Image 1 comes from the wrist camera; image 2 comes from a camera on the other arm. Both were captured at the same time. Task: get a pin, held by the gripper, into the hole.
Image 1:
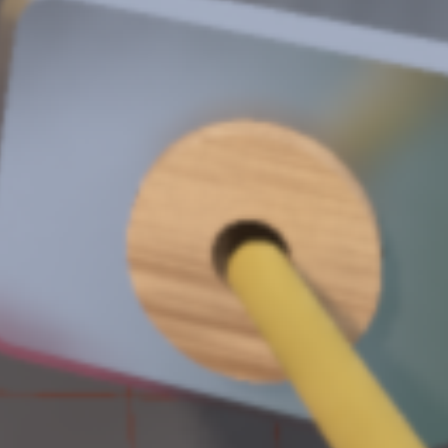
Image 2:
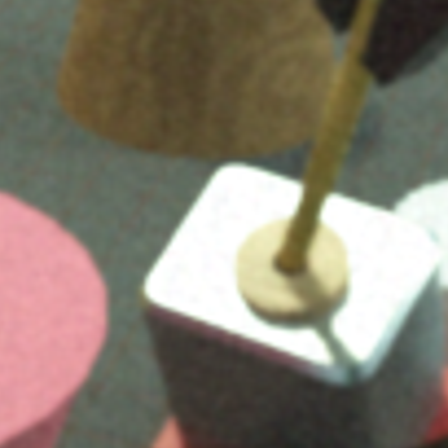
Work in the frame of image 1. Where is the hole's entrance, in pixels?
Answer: (251, 258)
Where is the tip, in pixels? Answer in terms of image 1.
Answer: (258, 273)
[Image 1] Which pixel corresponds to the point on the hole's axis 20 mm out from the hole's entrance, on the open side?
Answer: (235, 367)
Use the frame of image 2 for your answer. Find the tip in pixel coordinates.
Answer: (292, 257)
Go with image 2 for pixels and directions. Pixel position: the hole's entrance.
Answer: (290, 260)
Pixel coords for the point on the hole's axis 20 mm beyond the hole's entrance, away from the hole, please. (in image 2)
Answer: (277, 180)
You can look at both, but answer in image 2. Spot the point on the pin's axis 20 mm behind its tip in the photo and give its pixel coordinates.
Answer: (317, 184)
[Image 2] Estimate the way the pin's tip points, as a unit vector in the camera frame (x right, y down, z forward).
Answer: [-0.02, 0.59, 0.81]
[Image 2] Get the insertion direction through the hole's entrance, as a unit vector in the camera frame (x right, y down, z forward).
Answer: [0.26, 0.65, 0.71]
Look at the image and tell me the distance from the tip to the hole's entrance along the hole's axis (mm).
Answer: 1.7
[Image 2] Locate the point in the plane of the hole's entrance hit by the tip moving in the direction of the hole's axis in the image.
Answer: (293, 263)
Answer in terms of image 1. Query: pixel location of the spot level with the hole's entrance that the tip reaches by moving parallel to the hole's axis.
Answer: (259, 264)
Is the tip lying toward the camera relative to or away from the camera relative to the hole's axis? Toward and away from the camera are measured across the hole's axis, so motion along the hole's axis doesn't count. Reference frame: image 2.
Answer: toward
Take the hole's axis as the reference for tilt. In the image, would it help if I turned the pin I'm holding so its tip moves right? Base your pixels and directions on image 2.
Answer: Yes
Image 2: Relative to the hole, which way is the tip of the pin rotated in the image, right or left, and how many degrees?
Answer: Left, 16 degrees
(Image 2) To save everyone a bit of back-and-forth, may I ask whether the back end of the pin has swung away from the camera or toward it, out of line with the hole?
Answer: Toward
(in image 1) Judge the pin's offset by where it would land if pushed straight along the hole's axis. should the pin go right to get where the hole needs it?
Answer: no
